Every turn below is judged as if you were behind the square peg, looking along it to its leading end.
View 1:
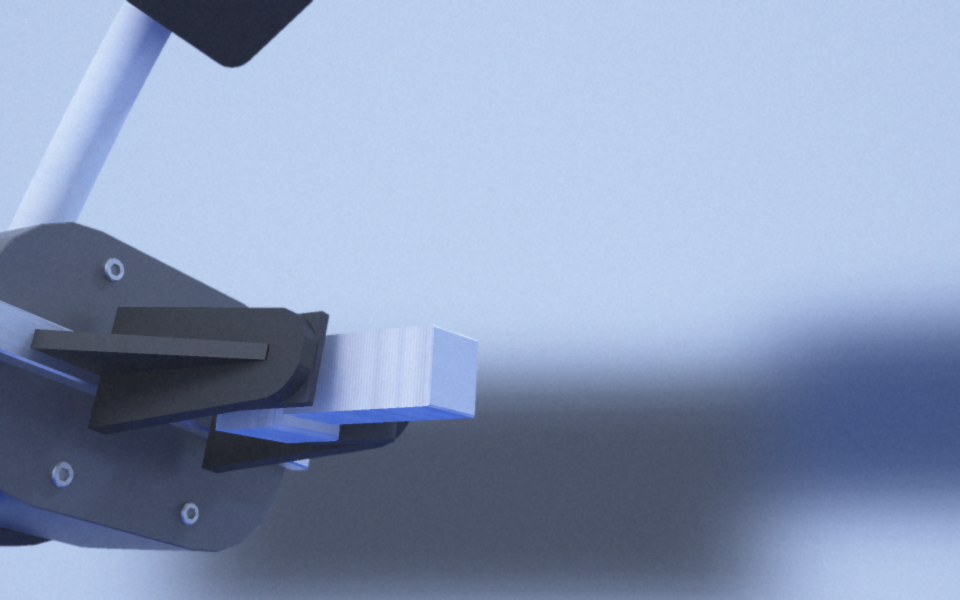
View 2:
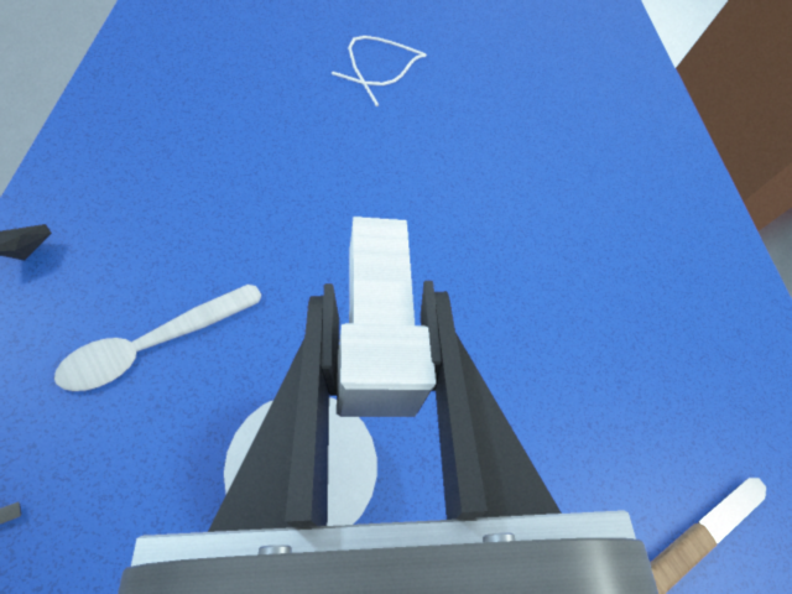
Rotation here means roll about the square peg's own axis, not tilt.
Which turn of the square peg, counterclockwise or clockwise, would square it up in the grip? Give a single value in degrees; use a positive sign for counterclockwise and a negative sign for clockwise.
8
